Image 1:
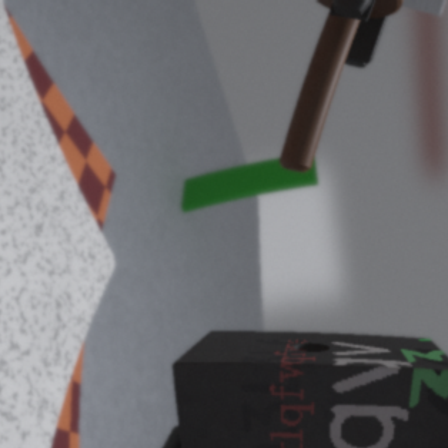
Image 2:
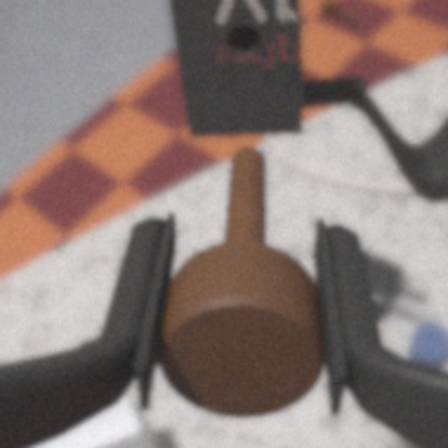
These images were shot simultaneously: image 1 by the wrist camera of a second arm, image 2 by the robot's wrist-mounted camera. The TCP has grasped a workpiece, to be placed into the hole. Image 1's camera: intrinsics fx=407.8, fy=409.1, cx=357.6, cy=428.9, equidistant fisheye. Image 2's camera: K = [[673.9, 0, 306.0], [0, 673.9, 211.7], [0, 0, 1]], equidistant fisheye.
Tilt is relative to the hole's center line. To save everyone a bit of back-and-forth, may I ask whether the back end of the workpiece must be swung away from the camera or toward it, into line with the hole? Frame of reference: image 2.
Away

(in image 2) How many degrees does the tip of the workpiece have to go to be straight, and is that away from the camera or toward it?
12°, toward the camera

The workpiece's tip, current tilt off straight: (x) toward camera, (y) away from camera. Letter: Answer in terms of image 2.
y

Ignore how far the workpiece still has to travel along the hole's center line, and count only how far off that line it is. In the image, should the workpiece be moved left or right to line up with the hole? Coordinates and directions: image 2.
Left

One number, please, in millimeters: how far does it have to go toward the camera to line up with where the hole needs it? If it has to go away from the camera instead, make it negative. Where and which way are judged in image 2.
+3.2 mm

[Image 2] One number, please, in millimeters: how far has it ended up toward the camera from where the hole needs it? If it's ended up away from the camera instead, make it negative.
-3.2 mm

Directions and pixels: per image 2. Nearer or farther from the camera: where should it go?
nearer
